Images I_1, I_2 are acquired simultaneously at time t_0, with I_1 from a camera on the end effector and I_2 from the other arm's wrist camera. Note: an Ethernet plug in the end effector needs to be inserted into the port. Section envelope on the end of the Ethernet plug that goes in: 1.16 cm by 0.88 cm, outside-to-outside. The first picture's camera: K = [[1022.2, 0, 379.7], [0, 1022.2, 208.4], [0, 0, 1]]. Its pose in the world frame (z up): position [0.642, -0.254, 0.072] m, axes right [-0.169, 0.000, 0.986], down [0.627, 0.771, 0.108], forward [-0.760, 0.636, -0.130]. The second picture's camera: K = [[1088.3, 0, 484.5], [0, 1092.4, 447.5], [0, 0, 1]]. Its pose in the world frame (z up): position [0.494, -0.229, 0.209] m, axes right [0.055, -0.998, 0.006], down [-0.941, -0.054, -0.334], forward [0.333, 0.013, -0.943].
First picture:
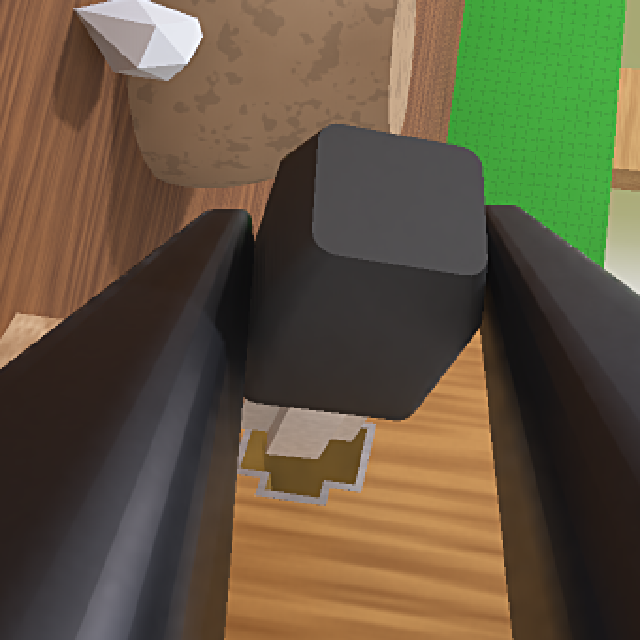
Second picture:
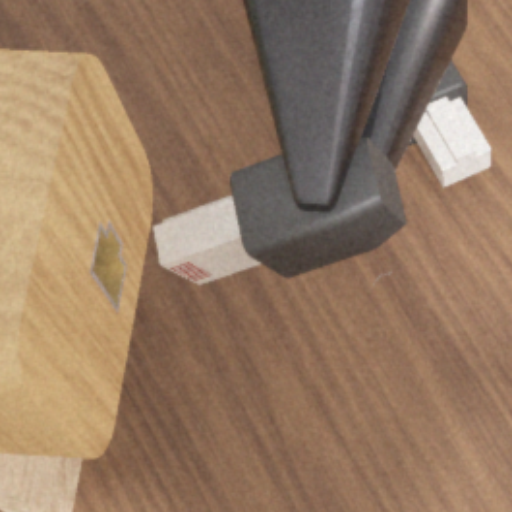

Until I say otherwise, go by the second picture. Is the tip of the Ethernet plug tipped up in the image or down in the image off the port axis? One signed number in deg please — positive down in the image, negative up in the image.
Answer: 20
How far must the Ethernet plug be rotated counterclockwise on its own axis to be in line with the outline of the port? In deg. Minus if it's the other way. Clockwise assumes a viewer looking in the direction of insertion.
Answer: -11
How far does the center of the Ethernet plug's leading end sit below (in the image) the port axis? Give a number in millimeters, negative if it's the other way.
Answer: -2.4
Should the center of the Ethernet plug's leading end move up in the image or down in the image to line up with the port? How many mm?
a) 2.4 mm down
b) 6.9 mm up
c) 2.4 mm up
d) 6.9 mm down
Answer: a
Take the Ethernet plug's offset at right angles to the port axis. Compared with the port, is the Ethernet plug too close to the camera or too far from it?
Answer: Too far
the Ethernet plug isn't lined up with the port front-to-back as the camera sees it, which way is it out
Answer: back, away from the camera
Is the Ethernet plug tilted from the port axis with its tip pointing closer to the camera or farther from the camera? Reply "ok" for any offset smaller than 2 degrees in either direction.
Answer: Farther
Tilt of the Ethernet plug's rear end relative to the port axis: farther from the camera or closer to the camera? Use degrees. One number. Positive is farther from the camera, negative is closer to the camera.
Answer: -10
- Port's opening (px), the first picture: (304, 448)
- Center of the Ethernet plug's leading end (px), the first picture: (295, 403)
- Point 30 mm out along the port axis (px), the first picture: (288, 237)
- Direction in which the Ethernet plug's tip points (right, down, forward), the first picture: [-0.26, 0.54, 0.80]
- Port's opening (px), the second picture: (108, 268)
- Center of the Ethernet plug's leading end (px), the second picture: (175, 257)
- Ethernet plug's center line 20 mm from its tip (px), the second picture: (286, 218)
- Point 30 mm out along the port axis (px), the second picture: (294, 278)
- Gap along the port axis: 10.5 mm
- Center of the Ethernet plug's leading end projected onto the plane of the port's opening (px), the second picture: (111, 253)
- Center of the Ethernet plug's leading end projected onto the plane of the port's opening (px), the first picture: (300, 468)
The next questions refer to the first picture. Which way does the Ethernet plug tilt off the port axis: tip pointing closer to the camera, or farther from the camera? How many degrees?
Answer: 18 degrees farther
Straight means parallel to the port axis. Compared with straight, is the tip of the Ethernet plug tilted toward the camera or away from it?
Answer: The tip is tilted 18° away from the camera.
